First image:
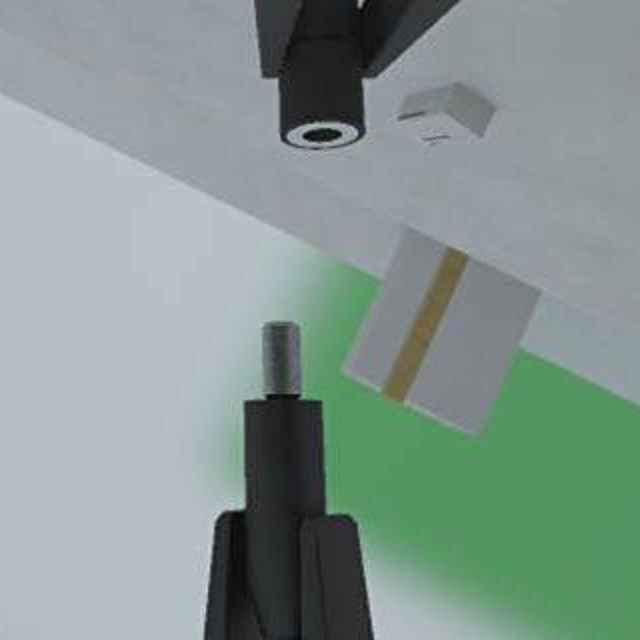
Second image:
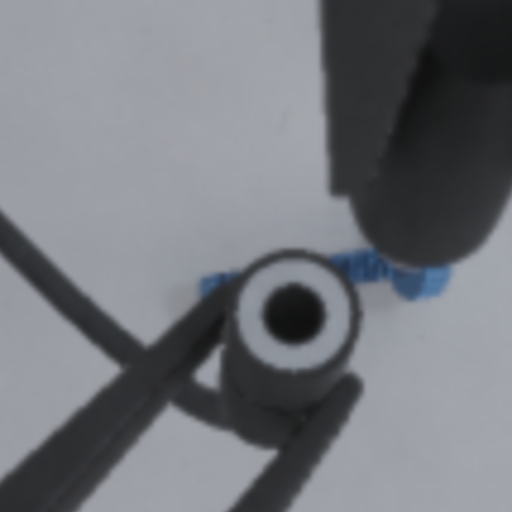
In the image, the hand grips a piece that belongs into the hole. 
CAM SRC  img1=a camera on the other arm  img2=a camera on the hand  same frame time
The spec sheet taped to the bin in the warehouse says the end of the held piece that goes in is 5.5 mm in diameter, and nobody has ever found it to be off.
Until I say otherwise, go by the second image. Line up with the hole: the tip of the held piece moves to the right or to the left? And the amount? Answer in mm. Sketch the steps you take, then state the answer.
Tip at (409, 239), hole at (294, 314)
Gap along the axis ≈ 27.1 mm
Pushed straight in, it lands at (372, 330)
Its miss has a component of 79.0 px to the right
Scale that way ≈ 11.04 px/mm
Offset = 79.0 / 11.04 = 7.2 mm
So: 7.2 mm left

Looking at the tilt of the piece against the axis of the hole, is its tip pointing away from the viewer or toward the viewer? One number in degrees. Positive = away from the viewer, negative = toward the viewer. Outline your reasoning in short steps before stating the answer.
Tip at (409, 239)
30 mm back along its center line: (463, 96)
If it were straight, that would be at (468, 91)
The difference has a component of 7.0 px toward the viewer
At about 15.47 px/mm, that's 7.0 / 15.47 = 0.5 mm
Its back end leans asin(0.5 / 30) = 1° that way, so its tip points away from the viewer
So: 1
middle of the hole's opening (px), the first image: (322, 135)
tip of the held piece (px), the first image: (280, 322)
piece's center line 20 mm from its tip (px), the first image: (284, 468)
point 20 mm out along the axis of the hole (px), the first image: (327, 269)
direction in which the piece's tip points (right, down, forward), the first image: [0.00, -0.97, 0.25]
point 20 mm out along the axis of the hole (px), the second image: (310, 248)
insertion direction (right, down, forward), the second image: [0.01, 0.14, 0.99]
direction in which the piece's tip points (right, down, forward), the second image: [0.02, 0.13, 0.99]
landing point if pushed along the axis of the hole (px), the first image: (276, 143)

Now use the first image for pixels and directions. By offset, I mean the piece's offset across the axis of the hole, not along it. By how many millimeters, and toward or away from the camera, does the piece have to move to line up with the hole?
2.5 mm toward the camera.
